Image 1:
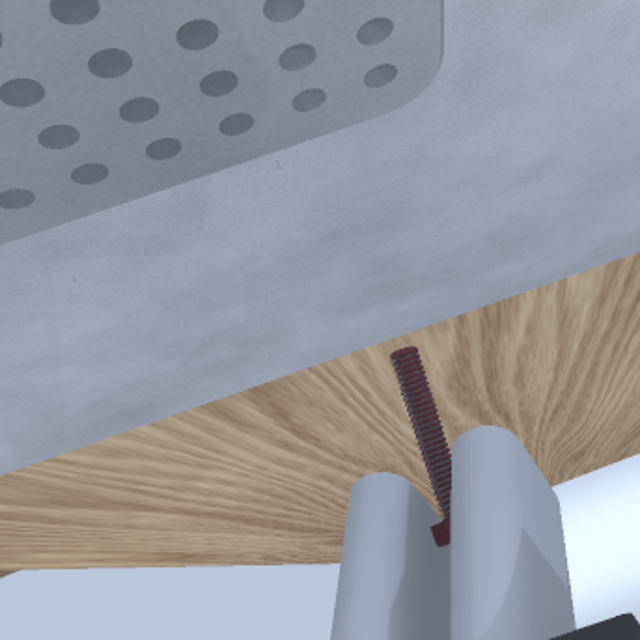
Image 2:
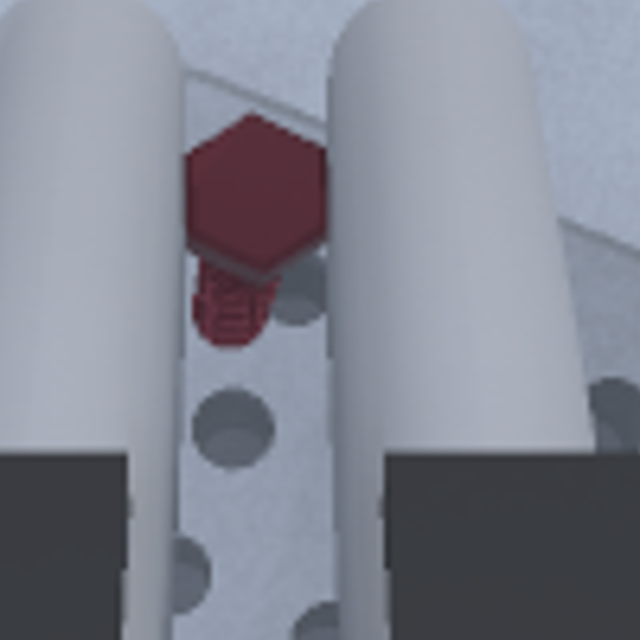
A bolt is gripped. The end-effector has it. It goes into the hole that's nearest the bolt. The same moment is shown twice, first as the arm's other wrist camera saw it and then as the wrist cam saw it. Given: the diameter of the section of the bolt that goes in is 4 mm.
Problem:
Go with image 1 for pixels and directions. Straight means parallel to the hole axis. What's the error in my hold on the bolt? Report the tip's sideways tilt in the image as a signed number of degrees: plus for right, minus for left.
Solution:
3°
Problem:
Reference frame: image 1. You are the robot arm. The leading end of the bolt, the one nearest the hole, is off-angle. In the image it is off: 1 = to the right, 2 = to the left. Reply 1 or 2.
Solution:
1
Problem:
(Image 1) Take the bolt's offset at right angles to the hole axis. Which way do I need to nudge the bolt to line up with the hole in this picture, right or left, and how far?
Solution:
Right, 0.7 mm
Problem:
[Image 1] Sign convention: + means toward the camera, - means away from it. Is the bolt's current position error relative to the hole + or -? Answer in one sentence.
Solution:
The error is +.
